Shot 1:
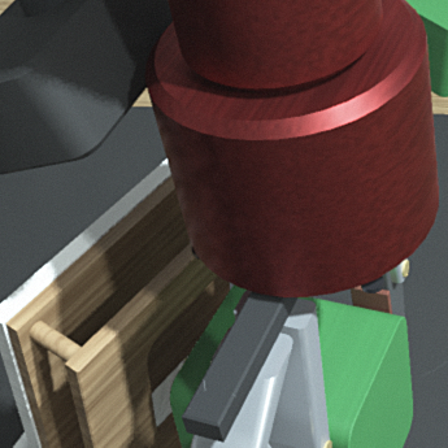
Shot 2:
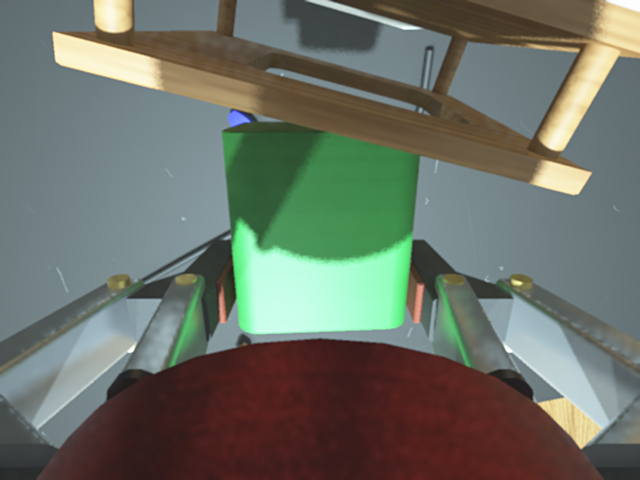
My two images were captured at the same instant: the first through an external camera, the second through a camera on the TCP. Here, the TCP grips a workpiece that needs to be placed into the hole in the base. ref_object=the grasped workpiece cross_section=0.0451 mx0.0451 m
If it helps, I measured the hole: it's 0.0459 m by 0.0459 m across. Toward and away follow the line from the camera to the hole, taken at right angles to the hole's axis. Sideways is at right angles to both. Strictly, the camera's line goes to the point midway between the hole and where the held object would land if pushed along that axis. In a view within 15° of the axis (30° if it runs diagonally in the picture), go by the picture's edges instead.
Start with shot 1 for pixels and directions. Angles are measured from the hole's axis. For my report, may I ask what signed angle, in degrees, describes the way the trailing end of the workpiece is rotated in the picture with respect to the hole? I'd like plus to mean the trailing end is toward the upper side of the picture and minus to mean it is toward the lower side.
+16.6°

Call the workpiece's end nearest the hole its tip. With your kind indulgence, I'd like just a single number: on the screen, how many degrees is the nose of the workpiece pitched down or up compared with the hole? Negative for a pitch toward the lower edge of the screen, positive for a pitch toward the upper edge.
-16.6°

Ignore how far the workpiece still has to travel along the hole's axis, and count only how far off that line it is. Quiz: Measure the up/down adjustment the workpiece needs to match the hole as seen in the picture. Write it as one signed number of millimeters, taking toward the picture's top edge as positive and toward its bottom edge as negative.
+8.1 mm

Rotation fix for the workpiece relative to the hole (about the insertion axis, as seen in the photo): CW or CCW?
CCW

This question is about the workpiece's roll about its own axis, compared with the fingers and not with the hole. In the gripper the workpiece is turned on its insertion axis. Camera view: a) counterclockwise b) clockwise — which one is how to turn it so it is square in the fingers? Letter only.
a
